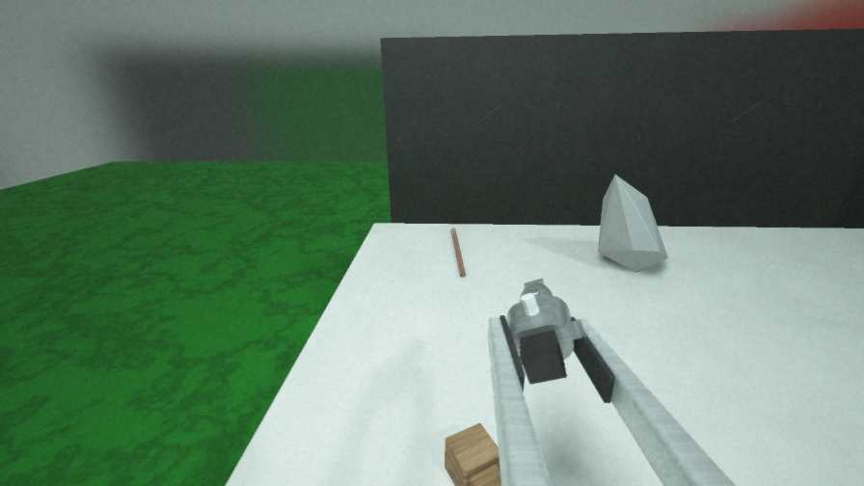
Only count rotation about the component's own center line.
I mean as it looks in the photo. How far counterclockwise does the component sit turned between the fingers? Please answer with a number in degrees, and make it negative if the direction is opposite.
+23

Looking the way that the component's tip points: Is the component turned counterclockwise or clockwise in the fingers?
Counterclockwise
